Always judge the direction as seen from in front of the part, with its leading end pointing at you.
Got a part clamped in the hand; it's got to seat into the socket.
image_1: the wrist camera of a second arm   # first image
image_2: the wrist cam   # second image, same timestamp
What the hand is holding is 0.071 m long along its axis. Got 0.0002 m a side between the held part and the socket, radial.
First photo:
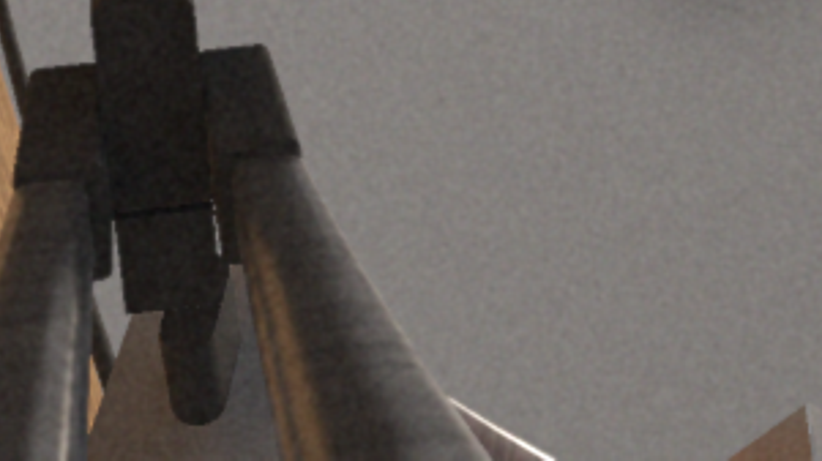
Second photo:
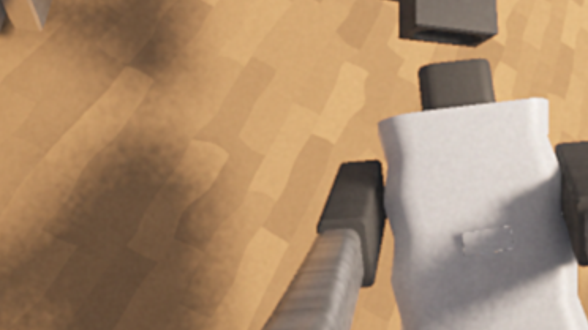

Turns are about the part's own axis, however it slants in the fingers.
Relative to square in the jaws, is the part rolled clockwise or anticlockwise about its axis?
anticlockwise

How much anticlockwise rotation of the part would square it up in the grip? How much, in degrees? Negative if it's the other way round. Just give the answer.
-9
